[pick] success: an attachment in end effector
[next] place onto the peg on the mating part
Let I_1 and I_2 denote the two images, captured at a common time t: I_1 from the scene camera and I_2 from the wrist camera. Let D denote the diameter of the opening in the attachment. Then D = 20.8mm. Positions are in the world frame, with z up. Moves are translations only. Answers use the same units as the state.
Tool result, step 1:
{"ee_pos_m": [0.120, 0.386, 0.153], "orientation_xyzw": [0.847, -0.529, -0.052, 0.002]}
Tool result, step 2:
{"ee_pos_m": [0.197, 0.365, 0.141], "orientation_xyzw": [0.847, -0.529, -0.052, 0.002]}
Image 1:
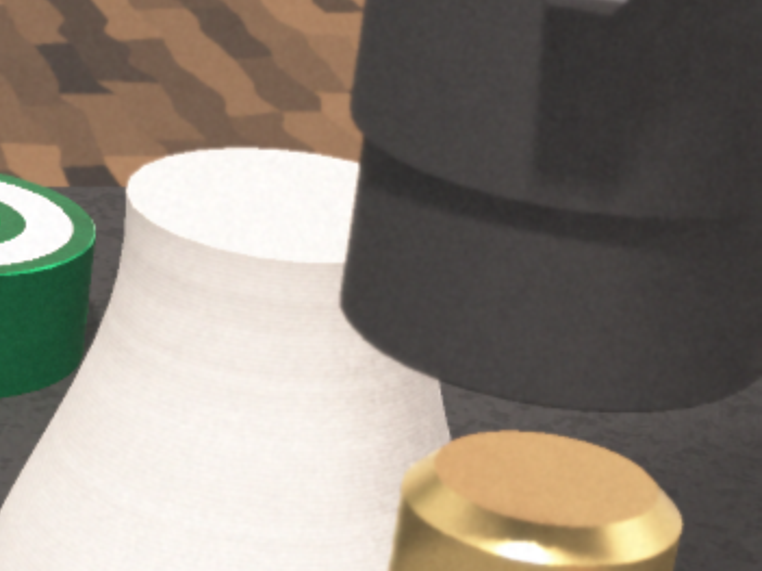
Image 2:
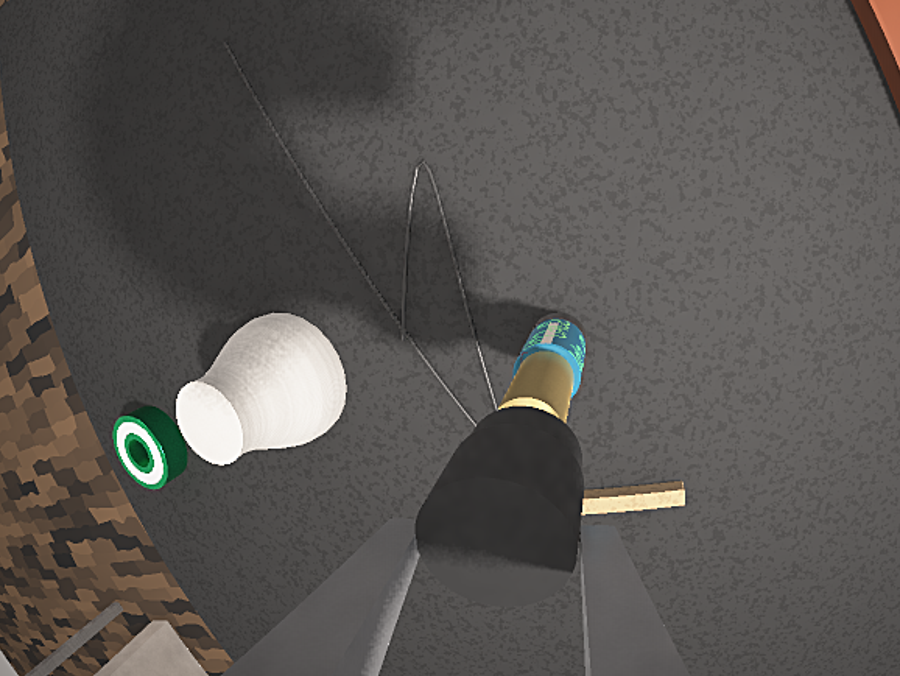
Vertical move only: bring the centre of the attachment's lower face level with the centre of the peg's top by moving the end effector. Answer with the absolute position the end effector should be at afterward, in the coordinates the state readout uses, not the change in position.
[0.197, 0.365, 0.129]
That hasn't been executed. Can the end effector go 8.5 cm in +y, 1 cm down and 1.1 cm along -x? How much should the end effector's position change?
[-0.011, 0.085, -0.010]
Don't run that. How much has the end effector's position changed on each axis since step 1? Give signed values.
[0.077, -0.021, -0.012]
